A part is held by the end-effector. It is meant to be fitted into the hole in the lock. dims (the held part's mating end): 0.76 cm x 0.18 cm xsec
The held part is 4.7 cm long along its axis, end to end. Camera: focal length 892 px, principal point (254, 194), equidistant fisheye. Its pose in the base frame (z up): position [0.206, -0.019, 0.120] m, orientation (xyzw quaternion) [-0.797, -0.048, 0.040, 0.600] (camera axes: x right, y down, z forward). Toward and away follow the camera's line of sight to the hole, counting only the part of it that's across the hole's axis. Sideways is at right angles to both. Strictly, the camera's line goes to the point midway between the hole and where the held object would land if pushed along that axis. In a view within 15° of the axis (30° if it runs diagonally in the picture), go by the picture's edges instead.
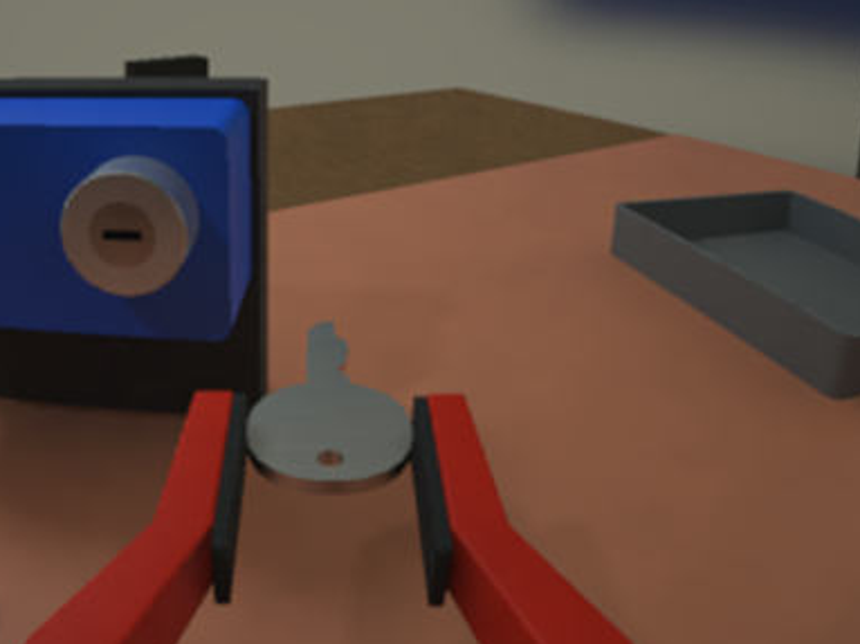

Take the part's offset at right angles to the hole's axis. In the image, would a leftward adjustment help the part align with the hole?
Yes
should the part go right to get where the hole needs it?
no
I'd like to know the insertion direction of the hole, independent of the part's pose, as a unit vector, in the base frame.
[0.00, 1.00, 0.00]
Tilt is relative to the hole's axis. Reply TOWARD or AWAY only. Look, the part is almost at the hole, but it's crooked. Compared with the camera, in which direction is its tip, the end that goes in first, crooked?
TOWARD
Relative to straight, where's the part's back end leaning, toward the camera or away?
It's leaning away from the camera.
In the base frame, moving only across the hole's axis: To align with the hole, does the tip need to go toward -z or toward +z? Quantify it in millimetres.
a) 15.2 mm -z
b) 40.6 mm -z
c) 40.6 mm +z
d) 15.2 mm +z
d
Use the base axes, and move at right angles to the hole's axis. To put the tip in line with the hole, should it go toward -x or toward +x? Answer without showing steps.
-x
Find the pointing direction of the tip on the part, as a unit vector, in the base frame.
[-0.06, 0.99, 0.10]
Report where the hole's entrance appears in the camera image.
(122, 235)
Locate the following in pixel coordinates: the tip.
(327, 325)
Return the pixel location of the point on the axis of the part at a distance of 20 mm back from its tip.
(328, 384)
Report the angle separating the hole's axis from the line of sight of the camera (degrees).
24
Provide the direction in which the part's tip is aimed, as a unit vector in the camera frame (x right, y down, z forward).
[0.06, -0.37, 0.93]
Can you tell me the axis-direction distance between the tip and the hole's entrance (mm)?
4.3
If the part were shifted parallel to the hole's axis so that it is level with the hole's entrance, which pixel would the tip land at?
(328, 316)
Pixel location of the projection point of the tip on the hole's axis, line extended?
(116, 242)
